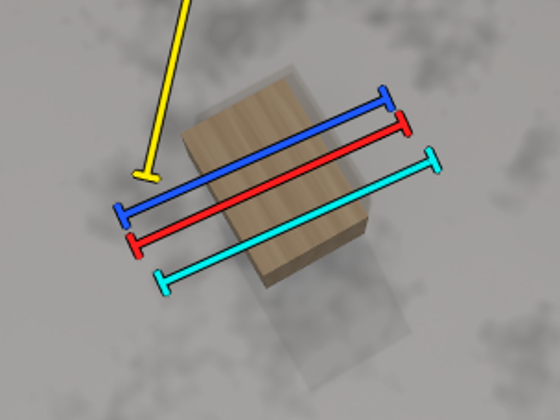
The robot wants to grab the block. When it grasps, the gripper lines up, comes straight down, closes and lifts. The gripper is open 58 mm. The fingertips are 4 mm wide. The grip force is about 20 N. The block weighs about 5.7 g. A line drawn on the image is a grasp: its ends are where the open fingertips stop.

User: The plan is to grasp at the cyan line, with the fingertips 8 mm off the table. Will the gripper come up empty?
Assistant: No.
